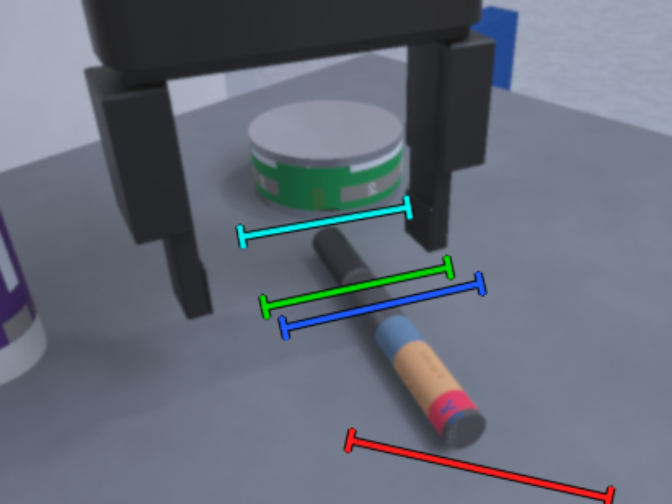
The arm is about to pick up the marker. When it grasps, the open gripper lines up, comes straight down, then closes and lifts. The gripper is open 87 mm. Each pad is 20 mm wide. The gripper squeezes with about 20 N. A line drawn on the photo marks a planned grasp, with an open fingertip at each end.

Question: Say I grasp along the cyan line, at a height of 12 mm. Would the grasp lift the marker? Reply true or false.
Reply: false
